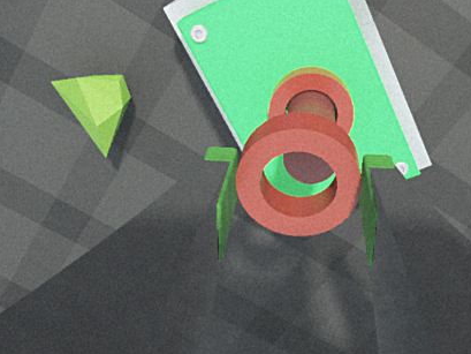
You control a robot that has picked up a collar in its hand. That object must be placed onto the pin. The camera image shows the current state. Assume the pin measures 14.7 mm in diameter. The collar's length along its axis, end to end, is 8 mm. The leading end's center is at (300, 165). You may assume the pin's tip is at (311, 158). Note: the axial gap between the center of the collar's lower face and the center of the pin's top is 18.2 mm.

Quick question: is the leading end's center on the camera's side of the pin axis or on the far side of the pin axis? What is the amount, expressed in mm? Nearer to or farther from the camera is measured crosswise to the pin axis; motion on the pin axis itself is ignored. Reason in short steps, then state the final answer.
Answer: Leading end at (300, 165), pin at (311, 158)
Gap along the axis ≈ 18.2 mm
Pushed straight on, it lands at (301, 136)
Its miss has a component of 21.7 px towards the camera
Scale that way ≈ 3.6 px/mm
Offset = 21.7 / 3.6 = 6.0 mm
Final answer: 6.0 mm to the camera's side
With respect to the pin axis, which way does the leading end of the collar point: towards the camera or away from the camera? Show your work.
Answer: If it were straight, the collar would be seen about 24° from end-on
It's seen about 30° from end-on
Its back end leans 30 - 24 = 6° away from the camera, so its leading end points towards the camera
Final answer: Towards
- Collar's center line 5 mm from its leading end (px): (299, 177)
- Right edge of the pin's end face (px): (339, 159)
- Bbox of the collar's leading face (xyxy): [241, 111, 359, 214]
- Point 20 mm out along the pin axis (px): (311, 193)
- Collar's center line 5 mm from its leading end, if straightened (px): (299, 175)
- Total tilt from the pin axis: 6°
